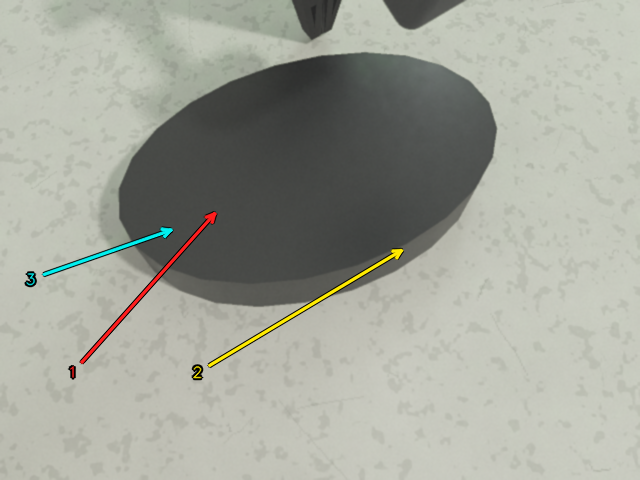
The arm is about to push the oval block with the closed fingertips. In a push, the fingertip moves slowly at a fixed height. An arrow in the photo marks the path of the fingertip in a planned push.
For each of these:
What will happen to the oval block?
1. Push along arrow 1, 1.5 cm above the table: It slides, and turns clockwise by about 10° (seen from above).
